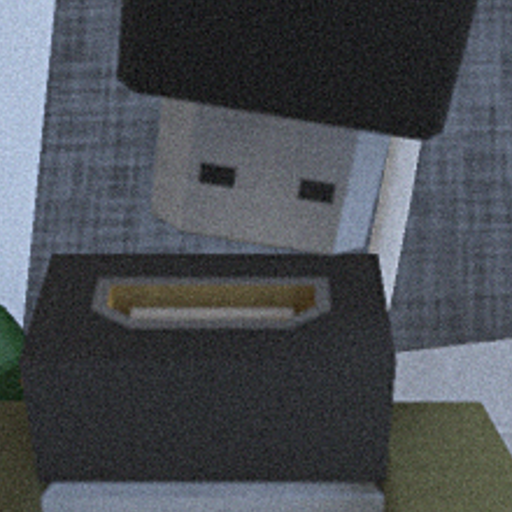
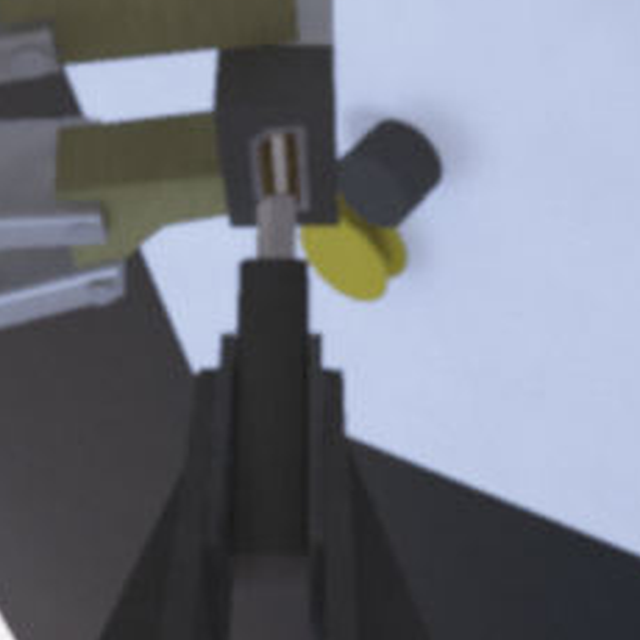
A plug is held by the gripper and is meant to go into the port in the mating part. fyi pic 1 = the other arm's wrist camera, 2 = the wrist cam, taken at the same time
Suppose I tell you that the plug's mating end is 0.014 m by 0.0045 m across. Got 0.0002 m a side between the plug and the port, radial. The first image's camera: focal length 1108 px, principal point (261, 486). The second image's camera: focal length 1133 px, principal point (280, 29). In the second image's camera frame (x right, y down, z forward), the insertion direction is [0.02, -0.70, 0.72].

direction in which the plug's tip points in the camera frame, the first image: [-0.16, 0.76, 0.63]
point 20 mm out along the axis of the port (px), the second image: (275, 310)
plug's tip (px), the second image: (277, 221)

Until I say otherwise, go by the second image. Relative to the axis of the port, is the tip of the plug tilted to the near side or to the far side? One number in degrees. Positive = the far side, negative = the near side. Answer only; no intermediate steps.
-9

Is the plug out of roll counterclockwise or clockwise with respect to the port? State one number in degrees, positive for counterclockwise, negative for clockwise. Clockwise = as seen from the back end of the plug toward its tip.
-2
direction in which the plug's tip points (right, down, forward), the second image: [0.02, -0.80, 0.60]
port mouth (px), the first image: (211, 302)
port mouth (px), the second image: (279, 170)
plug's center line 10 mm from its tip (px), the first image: (283, 77)
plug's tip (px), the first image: (257, 230)
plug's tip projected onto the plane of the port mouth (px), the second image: (278, 185)

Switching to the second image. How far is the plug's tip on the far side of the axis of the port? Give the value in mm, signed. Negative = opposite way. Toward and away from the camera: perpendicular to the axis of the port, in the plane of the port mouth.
3.2
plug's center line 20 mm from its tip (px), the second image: (274, 382)
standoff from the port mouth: 5.5 mm
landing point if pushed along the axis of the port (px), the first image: (257, 304)

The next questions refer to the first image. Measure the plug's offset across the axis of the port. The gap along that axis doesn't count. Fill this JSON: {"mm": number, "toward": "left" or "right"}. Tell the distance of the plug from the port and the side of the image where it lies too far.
{"mm": 3.2, "toward": "right"}

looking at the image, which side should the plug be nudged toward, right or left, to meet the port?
left

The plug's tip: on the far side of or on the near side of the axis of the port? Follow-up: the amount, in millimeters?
near side, 0.4 mm
